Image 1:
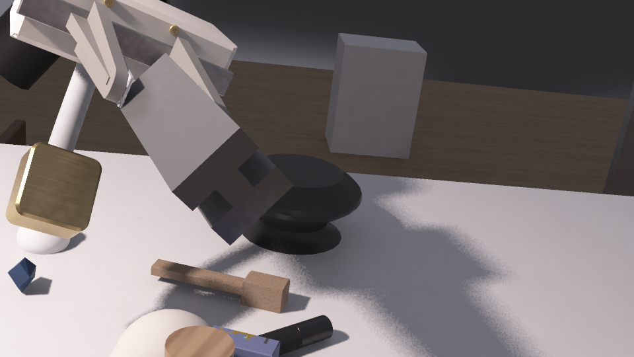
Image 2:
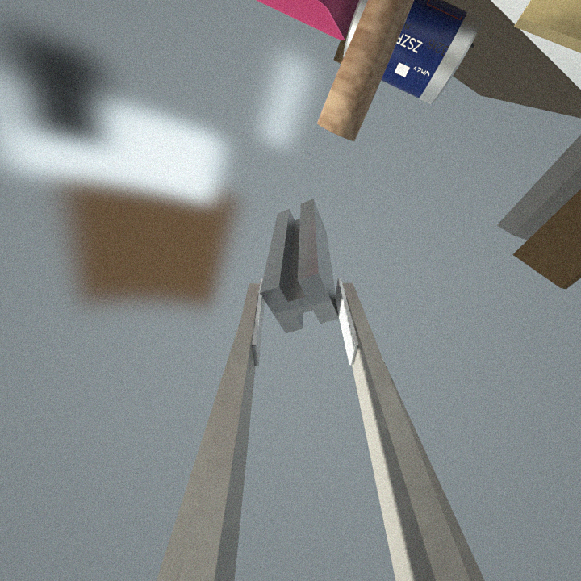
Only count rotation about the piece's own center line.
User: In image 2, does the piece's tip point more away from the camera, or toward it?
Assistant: Away
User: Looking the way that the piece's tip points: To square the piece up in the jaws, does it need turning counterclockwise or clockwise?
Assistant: Clockwise
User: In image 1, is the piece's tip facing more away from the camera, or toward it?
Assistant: Toward
